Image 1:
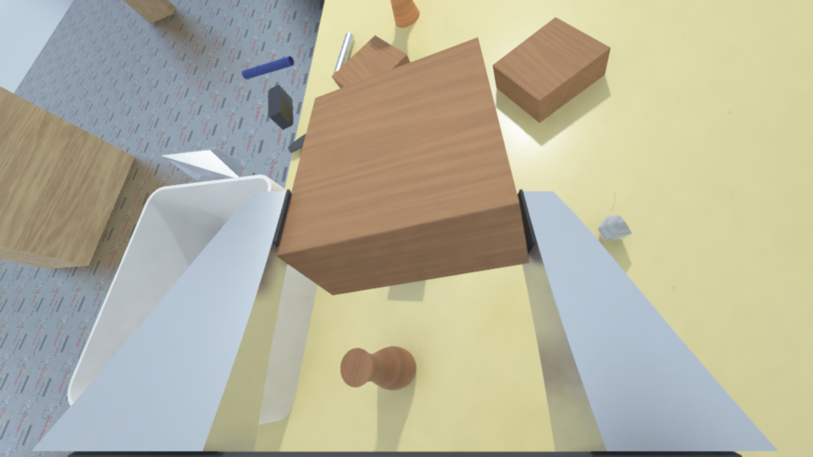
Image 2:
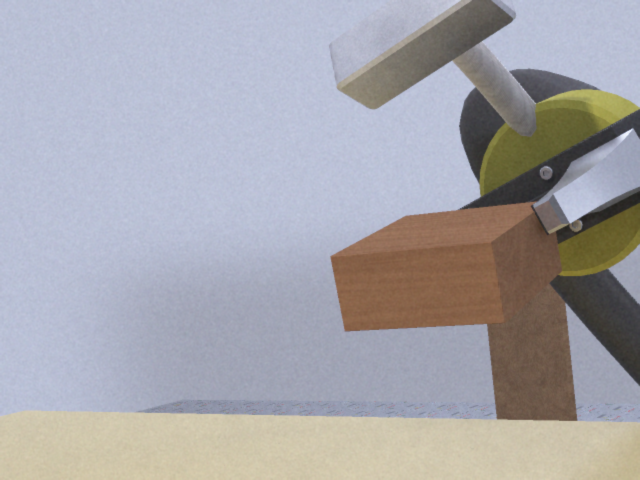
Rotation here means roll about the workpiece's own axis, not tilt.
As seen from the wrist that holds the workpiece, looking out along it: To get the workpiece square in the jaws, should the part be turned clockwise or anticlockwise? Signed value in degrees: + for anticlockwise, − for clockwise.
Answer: -21
